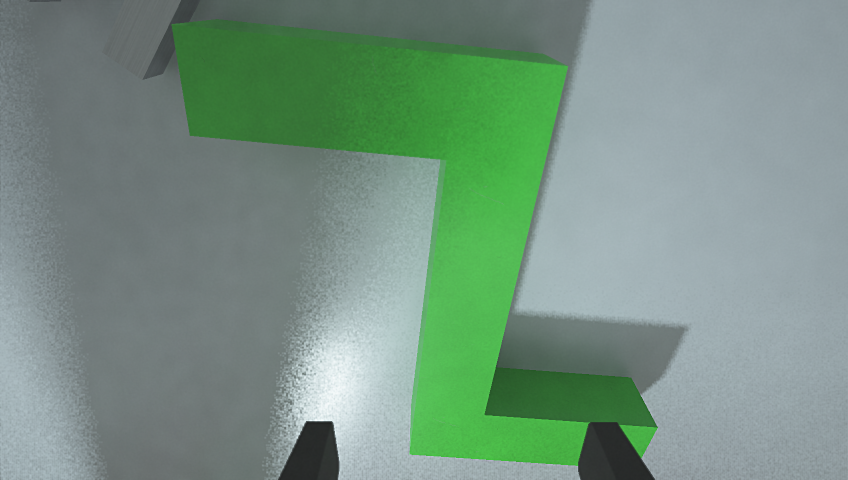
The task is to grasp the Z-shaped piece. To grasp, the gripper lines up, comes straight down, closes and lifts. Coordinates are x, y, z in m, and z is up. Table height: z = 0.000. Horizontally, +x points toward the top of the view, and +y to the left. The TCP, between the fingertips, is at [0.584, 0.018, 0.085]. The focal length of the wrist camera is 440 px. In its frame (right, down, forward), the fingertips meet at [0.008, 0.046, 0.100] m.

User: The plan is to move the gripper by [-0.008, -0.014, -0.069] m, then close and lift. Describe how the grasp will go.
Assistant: It's held firmly, and lifts cleanly.

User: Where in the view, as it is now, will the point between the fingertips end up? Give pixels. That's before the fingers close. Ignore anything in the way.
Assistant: [483, 293]

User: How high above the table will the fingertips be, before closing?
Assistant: 0.016 m

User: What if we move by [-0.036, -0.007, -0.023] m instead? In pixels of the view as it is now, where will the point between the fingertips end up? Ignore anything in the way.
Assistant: [471, 451]
